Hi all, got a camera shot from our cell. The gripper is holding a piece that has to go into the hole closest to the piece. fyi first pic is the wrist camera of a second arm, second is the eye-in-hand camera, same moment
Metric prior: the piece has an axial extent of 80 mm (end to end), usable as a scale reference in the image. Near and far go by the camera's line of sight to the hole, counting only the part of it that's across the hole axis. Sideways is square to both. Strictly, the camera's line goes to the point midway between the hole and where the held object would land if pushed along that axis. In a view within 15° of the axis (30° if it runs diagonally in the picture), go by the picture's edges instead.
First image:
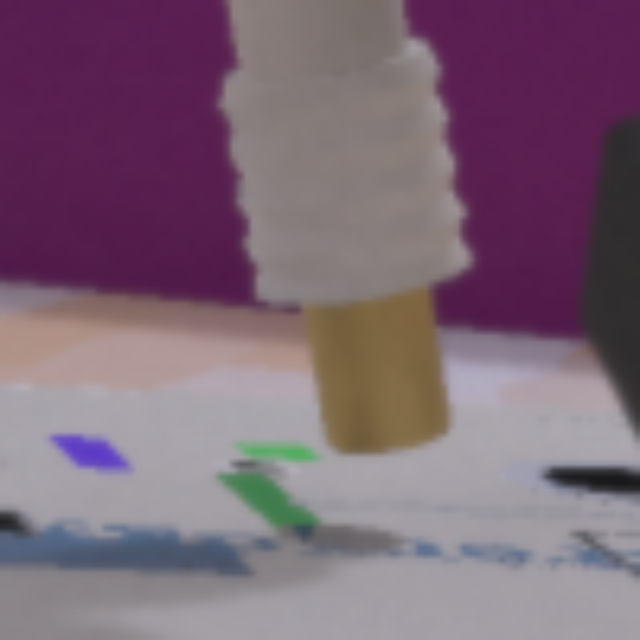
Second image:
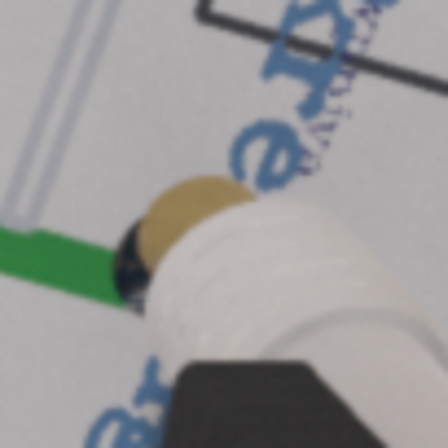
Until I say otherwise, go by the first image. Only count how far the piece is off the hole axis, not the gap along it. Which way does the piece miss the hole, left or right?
right
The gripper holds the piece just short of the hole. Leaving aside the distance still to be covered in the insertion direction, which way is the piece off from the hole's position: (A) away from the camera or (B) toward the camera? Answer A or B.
A
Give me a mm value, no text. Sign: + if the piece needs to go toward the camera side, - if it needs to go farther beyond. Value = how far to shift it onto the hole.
2.8
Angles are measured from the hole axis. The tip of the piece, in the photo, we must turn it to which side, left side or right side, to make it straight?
left
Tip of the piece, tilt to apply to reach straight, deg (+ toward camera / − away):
7°
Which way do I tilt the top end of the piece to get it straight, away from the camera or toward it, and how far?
Away from the camera, 7 degrees
